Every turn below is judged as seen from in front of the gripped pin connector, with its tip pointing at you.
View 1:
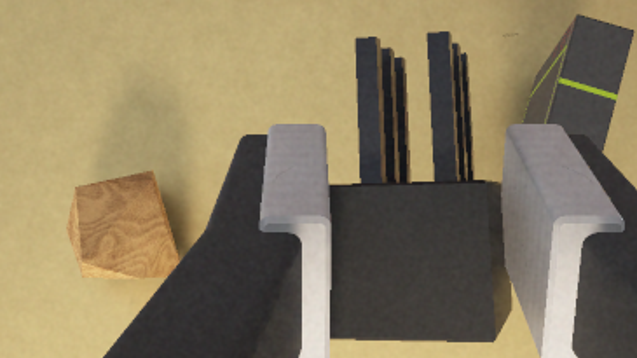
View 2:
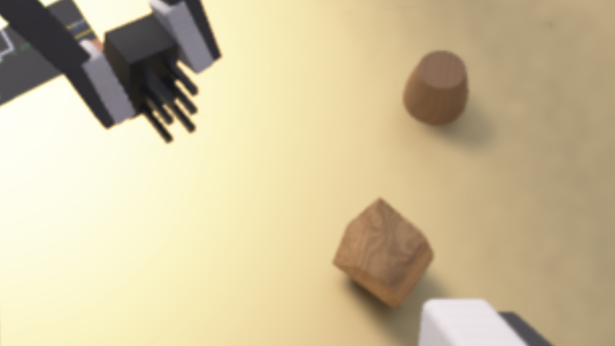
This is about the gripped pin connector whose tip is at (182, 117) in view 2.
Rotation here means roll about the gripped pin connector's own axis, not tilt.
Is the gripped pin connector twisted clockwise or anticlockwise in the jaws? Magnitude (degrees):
clockwise, 16 deg

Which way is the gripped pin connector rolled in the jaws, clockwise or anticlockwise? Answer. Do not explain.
clockwise

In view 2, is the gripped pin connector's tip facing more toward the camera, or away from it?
toward
